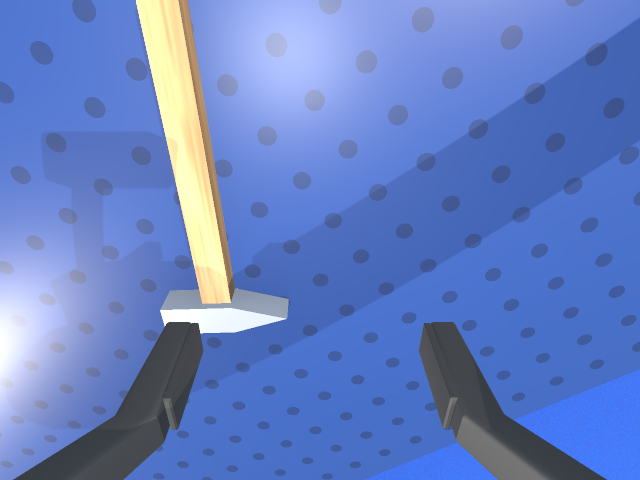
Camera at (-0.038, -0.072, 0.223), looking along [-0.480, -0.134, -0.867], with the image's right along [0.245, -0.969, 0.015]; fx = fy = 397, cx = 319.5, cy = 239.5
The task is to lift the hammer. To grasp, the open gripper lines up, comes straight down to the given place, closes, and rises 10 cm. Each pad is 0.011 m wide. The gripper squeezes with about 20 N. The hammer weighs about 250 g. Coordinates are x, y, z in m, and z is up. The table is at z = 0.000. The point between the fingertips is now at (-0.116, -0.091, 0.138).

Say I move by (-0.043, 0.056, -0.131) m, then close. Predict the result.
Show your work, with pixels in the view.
Open fingertips: (154, 219) and (258, 219)
Their height above the table: 0.007 m
Way in: clear.
The fingers overlap it by 0.009 m from their tips.
Width at the pads: 0.018 m
Once gripped, the pads press on it head-on.
Weight: about 250 g
Center of mass: (214, 296), 0.056 m horizontally from the middle of where it's gripped
The pads can hold that.
Answer: It's held firmly, and lifts cleanly.
